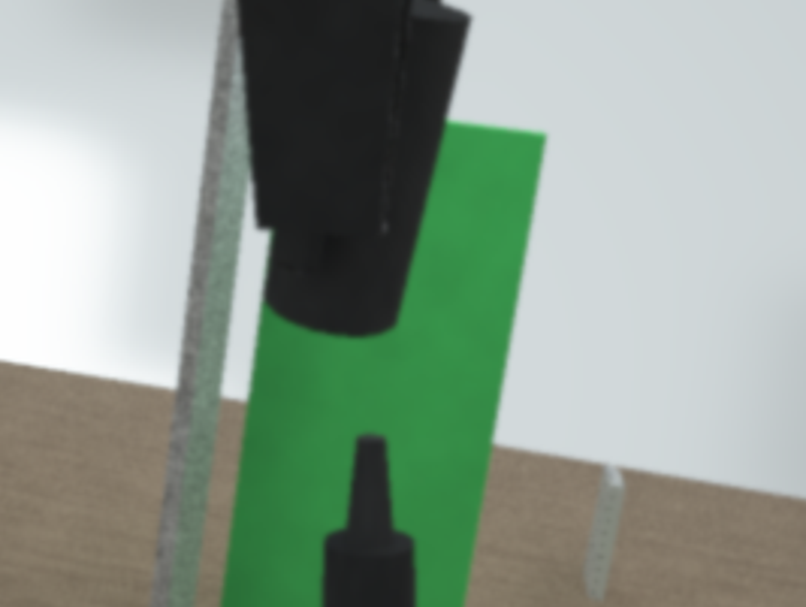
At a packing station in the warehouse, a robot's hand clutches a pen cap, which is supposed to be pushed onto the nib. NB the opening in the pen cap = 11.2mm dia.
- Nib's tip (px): (371, 437)
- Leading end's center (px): (329, 308)
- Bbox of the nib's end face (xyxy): [355, 433, 386, 441]
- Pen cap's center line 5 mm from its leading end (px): (339, 262)
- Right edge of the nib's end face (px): (386, 437)
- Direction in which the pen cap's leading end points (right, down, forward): [-0.17, 0.88, 0.43]
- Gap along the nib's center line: 13.1 mm
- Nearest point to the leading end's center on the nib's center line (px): (373, 309)
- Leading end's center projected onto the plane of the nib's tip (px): (328, 436)
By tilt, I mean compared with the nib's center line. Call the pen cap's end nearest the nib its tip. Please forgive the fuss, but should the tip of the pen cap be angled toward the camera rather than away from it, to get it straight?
Yes
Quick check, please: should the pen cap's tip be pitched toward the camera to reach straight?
Yes
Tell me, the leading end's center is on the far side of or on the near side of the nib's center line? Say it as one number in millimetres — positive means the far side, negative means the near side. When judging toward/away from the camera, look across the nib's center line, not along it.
0.3
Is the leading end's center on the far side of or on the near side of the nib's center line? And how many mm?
Far side, 0.3 mm
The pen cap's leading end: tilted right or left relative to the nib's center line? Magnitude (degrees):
Left, 11°
